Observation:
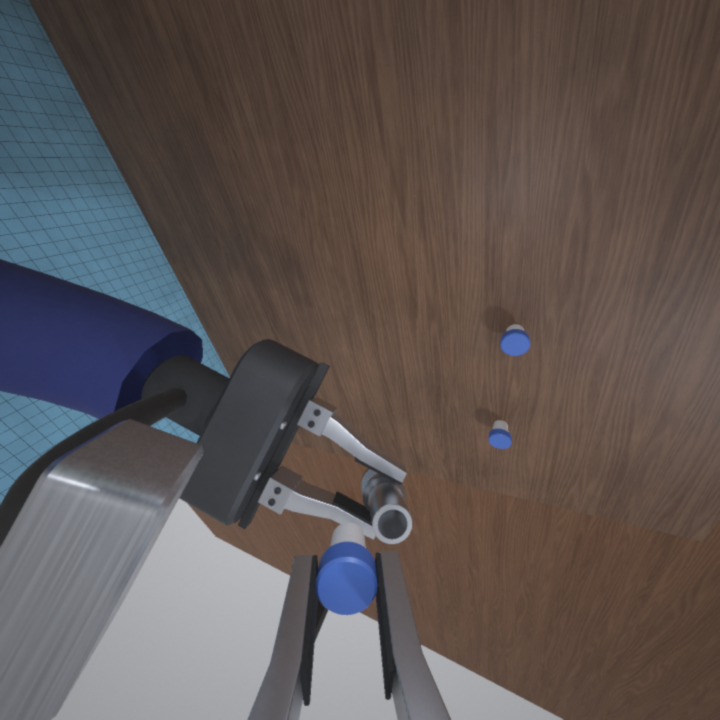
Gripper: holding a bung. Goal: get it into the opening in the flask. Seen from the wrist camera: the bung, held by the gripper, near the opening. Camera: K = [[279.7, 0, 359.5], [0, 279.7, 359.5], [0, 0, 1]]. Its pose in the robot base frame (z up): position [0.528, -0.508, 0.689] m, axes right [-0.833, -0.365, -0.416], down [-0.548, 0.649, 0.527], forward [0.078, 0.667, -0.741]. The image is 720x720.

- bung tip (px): (348, 537)
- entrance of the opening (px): (392, 524)
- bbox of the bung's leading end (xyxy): [332, 522, 364, 552]
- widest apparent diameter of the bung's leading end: 32 px
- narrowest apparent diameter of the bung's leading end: 30 px
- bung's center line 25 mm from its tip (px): (346, 586)
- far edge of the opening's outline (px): (394, 539)
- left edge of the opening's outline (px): (377, 527)
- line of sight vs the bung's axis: 36°
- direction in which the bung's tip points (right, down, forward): [-0.01, -0.07, 1.00]
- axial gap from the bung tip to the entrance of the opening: 27 mm
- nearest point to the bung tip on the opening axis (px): (402, 560)
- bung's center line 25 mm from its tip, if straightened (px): (349, 582)

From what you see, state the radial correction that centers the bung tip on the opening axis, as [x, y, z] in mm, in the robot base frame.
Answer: [-26.6, -0.7, -5.4]

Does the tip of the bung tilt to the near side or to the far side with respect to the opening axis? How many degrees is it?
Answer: near side, 3°

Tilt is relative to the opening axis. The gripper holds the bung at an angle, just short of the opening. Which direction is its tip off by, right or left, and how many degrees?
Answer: Right, 3 degrees

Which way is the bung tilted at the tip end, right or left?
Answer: Right

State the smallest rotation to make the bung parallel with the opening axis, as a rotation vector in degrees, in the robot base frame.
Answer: [4, -1, 0]

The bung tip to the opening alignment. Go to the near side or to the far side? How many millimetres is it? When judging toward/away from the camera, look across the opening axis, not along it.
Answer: far side, 15 mm

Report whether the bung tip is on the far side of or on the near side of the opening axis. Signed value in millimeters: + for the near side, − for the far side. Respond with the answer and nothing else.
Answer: +15

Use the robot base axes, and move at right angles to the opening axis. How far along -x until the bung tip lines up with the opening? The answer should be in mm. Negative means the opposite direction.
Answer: +27

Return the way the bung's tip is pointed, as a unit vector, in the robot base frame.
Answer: [0.13, 0.63, -0.77]

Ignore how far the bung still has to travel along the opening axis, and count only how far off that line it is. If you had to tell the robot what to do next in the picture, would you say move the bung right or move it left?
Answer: I'd say move it right.

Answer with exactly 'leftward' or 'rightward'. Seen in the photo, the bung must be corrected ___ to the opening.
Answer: rightward
